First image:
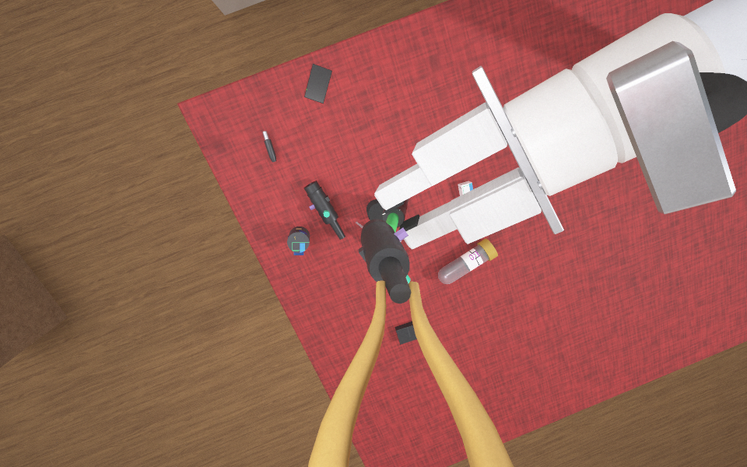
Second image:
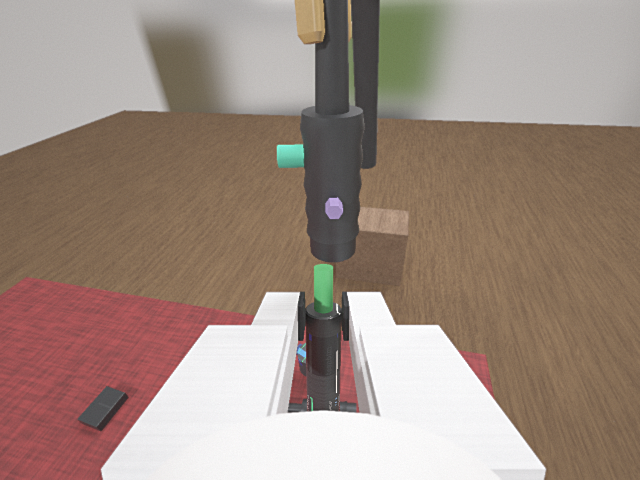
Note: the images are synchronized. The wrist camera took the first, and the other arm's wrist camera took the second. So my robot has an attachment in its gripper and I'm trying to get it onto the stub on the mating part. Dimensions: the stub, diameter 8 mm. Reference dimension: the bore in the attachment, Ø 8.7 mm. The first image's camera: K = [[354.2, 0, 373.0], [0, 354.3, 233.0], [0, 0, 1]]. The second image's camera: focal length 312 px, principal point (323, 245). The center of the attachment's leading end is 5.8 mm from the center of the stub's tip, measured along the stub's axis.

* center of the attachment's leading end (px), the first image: (376, 233)
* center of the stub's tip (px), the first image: (389, 229)
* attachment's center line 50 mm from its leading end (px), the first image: (388, 262)
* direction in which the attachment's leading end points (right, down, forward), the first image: [-0.11, -0.30, 0.95]
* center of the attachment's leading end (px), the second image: (333, 248)
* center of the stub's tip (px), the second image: (323, 267)
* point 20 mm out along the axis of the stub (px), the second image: (323, 220)
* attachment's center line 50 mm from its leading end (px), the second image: (332, 129)
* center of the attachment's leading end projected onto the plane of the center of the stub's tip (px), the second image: (332, 261)
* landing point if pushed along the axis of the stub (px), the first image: (377, 229)

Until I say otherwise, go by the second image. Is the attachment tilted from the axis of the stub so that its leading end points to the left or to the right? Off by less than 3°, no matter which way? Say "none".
none

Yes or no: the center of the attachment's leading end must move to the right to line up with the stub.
no

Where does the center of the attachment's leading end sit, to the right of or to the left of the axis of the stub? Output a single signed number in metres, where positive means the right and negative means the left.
+0.004

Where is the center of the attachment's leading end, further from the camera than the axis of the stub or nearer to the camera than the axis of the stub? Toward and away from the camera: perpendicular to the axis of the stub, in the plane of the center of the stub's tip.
further

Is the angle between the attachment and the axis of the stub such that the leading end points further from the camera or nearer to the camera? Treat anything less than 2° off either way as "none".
further

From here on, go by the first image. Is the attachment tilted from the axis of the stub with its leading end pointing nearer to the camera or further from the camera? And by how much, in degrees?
further, 13.0°

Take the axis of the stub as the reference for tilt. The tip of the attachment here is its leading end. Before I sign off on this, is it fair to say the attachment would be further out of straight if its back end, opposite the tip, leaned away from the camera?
No

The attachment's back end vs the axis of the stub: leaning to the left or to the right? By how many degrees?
right, 12.7°

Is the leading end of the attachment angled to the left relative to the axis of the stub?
yes

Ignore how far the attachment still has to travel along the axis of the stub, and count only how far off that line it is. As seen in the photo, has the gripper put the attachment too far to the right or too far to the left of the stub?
It has put it too far to the left.

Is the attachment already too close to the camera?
No
